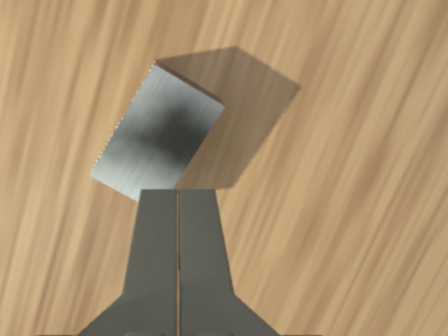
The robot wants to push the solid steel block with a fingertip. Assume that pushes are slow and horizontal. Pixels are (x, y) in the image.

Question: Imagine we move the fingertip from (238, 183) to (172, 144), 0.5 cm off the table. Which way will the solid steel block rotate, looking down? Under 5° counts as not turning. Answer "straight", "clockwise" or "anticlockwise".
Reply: straight
